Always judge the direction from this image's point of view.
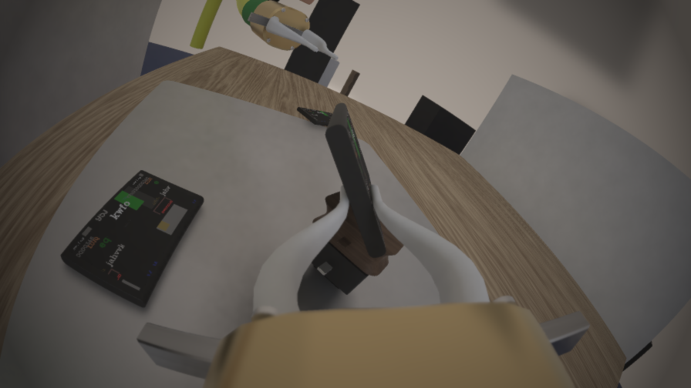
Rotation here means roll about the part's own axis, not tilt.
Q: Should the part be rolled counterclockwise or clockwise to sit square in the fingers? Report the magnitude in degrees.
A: 19° clockwise
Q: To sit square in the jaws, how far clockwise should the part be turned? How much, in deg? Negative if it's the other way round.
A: +19
